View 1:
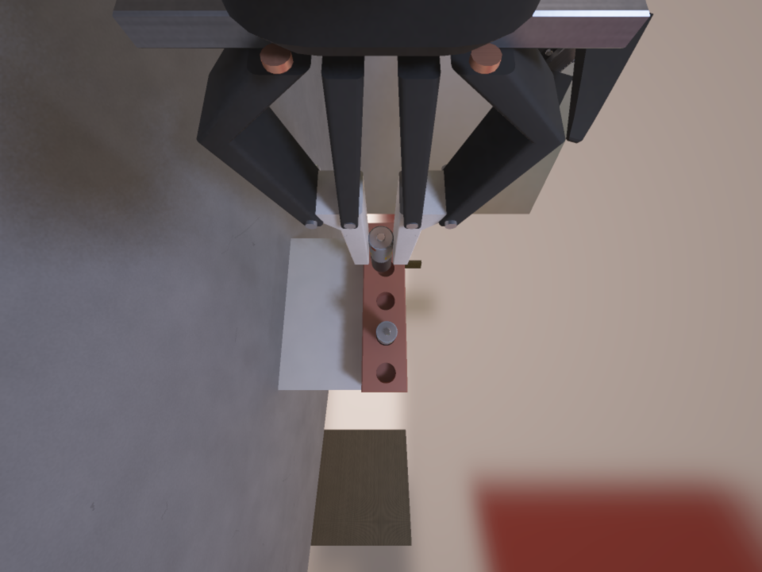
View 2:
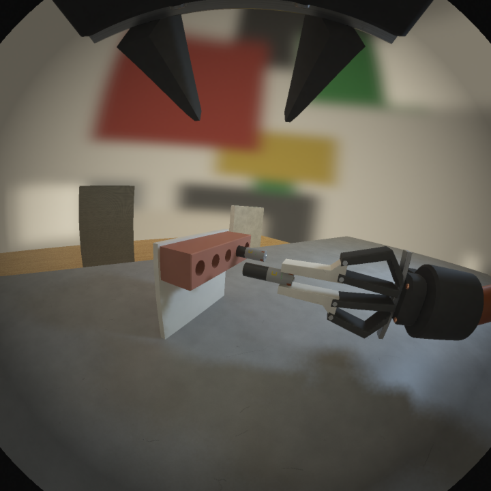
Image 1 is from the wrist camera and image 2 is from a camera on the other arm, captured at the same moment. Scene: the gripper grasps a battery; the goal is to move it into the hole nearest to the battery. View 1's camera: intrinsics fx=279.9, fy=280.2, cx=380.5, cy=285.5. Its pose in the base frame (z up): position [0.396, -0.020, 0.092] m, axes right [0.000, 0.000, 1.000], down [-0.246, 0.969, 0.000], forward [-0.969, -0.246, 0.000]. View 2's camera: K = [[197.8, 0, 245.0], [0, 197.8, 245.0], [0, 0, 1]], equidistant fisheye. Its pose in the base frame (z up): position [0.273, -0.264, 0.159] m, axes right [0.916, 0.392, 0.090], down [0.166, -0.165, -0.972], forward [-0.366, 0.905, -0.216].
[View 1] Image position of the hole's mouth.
[385, 268]
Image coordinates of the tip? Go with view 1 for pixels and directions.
[381, 262]
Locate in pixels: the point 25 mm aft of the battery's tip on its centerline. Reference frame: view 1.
[381, 251]
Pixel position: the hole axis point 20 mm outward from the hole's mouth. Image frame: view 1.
[385, 260]
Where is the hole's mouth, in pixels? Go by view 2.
[215, 261]
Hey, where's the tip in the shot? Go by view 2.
[244, 269]
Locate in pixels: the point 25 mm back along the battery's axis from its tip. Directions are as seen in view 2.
[268, 274]
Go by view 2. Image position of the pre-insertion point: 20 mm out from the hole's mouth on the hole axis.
[232, 265]
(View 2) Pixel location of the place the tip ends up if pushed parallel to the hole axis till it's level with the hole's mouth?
[218, 262]
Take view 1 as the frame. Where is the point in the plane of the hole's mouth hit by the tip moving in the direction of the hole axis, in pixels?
[381, 275]
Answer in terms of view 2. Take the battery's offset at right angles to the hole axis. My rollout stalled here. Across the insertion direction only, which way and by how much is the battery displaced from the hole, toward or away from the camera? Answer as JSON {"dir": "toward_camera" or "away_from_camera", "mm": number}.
{"dir": "away_from_camera", "mm": 6.9}
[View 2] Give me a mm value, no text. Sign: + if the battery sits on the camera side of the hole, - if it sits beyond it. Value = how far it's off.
-6.9
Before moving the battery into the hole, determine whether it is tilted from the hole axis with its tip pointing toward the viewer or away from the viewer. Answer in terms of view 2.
Toward
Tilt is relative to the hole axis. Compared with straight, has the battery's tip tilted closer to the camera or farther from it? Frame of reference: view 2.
Closer to the camera.
